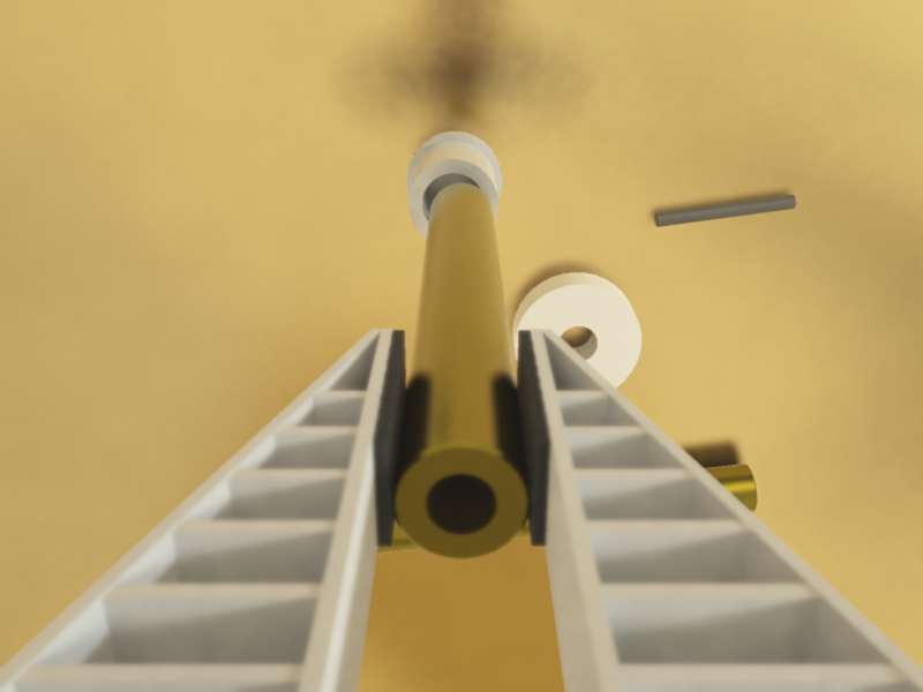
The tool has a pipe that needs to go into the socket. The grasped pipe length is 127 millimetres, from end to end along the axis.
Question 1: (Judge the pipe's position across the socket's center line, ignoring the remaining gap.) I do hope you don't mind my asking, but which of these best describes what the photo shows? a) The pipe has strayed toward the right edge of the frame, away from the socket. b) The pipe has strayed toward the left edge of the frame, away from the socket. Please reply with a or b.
a

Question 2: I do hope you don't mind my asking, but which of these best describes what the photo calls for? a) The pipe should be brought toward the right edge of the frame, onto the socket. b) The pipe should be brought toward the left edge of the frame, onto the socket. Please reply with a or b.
b

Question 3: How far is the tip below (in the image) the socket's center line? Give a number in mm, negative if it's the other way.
0
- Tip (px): (461, 214)
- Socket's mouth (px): (453, 204)
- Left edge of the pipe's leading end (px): (430, 214)
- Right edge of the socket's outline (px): (484, 204)
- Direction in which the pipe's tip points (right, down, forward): [0.00, -0.39, 0.92]

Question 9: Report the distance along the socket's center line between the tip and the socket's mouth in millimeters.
Hard to tell from nearly end-on: about 0 to 19 mm. A side view would settle it.
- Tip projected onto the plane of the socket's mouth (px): (461, 205)
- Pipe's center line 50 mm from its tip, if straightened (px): (461, 280)
